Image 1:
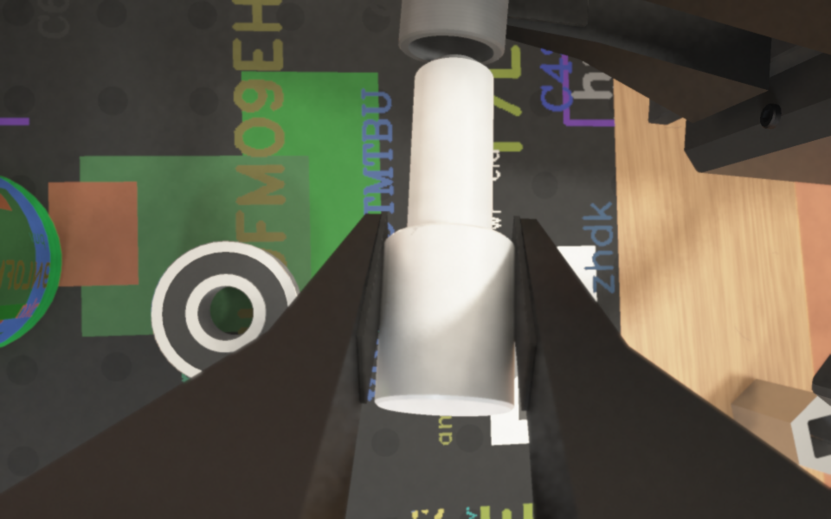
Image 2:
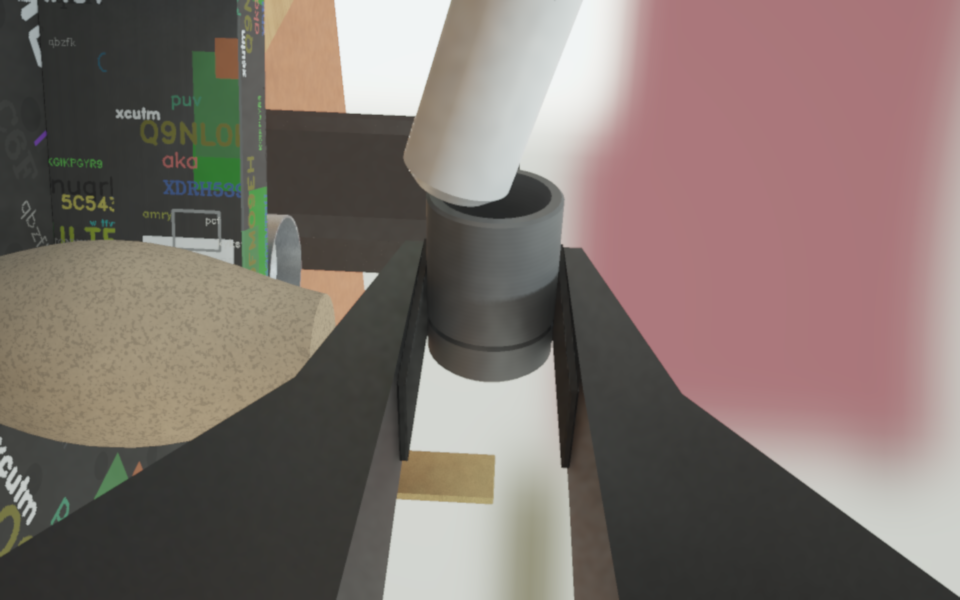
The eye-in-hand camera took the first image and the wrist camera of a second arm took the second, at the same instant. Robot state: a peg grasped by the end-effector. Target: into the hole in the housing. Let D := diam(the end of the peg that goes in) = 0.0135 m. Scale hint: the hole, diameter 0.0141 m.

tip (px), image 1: (454, 71)
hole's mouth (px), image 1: (450, 51)
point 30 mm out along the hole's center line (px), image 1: (435, 232)
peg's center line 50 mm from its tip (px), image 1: (445, 358)
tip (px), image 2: (452, 185)
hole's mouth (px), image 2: (495, 193)
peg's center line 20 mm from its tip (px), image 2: (506, 28)
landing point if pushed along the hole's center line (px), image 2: (452, 197)
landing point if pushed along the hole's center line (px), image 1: (455, 62)
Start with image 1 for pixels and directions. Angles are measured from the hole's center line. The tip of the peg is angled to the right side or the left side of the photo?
It is angled to the left side.
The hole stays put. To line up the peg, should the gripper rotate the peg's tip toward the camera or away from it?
Rotate the tip 17° toward the camera.
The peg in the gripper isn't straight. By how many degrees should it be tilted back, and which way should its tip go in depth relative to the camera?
17°, tip toward the camera
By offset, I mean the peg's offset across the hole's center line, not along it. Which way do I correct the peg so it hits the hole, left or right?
left
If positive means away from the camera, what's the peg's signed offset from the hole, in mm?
+5.5 mm
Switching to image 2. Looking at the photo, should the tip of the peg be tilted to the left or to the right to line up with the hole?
To the right.
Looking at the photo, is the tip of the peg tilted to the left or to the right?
To the left.
